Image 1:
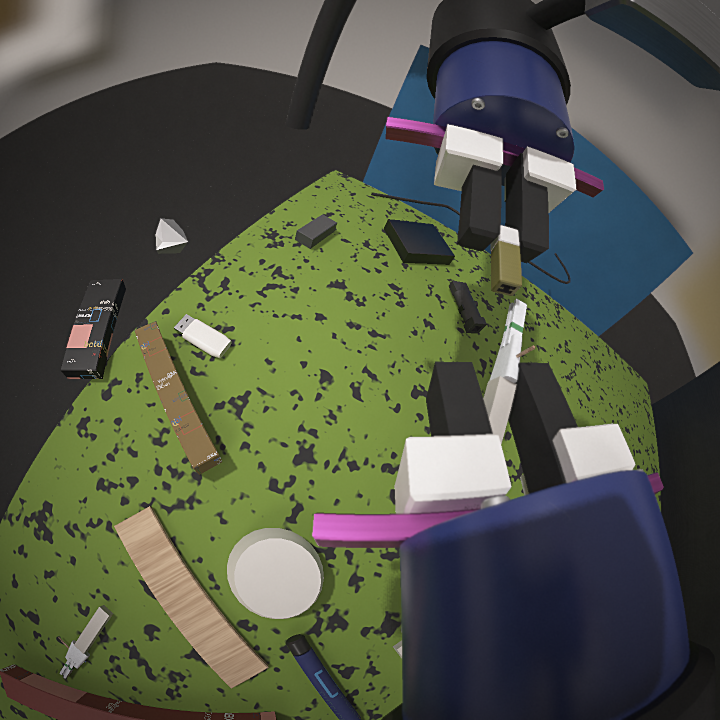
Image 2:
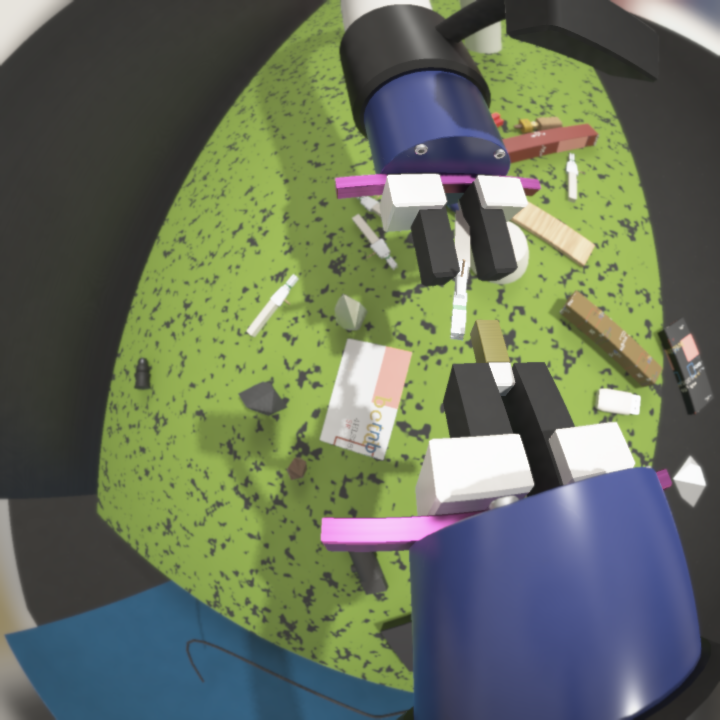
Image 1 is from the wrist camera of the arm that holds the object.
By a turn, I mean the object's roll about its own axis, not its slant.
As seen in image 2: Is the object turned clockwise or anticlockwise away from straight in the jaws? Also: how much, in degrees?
Anticlockwise, 9.0°
